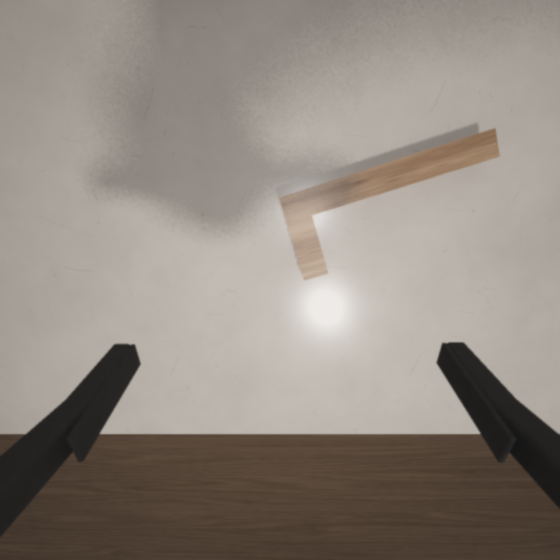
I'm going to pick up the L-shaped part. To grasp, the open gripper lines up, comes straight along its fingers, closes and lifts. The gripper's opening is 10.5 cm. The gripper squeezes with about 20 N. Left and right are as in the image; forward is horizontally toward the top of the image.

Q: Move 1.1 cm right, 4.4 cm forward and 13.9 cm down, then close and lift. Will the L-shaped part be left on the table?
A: No.
